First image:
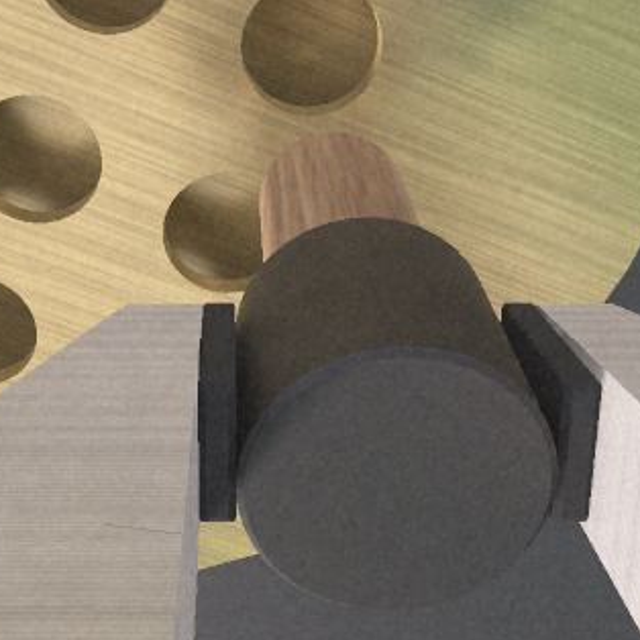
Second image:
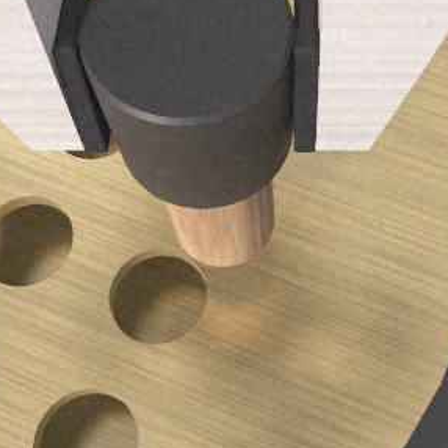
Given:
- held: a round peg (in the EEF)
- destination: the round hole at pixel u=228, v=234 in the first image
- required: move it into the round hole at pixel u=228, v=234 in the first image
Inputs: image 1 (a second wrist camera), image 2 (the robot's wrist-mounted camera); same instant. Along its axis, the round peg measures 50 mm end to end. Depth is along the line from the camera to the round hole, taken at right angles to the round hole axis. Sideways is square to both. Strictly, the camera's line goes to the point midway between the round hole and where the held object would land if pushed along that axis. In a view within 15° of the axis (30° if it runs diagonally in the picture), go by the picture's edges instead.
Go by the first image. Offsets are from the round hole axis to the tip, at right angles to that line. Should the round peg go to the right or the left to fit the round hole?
It should go to the left.

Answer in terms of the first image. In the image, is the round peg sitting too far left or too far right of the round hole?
Right

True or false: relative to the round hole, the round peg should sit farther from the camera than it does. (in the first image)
True

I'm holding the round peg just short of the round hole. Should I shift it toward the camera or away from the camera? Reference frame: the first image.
I should shift it away from the camera.
